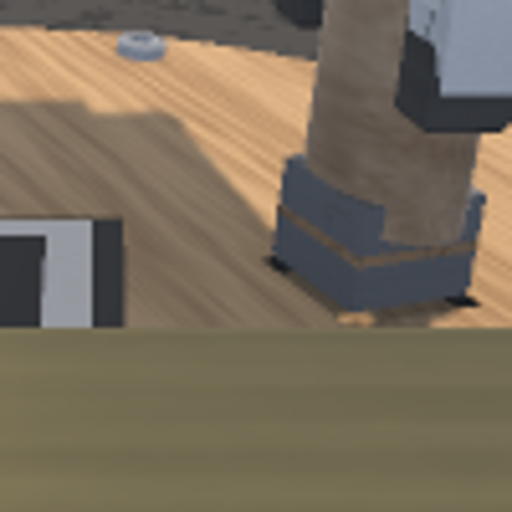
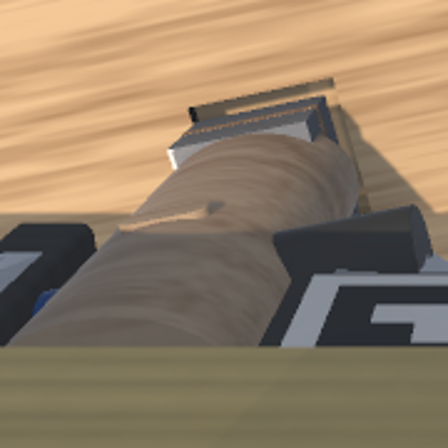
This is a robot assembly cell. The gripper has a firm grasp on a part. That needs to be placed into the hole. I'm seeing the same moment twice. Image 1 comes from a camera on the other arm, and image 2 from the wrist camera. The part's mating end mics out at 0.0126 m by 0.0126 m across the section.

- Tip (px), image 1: x=368, y=275
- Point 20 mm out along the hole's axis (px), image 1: x=405, y=69
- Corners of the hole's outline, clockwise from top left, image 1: x=259, y=258, x=387, y=240, x=483, y=304, x=349, y=327
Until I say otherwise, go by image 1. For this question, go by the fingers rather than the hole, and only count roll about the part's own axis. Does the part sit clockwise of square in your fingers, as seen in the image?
No
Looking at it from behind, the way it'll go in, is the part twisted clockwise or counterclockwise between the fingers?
counterclockwise
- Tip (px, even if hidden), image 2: x=281, y=168
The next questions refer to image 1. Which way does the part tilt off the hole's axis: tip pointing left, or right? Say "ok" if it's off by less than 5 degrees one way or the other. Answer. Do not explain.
ok
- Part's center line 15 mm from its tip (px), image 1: x=393, y=117
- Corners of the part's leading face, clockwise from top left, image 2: x=202, y=122, x=323, y=96, x=358, y=213, x=242, y=237
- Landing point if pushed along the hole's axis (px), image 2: x=283, y=166
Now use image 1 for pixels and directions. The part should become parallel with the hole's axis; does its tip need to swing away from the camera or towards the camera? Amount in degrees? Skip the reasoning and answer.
Away, 0.2 degrees
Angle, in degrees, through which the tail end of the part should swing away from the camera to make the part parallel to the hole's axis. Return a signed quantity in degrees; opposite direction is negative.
-0.2
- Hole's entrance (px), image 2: x=282, y=163
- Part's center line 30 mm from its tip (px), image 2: x=192, y=297
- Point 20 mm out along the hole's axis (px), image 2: x=229, y=239
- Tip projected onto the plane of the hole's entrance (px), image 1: x=367, y=281
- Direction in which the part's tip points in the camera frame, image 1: [-0.08, 0.91, 0.41]
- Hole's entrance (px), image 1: x=369, y=281
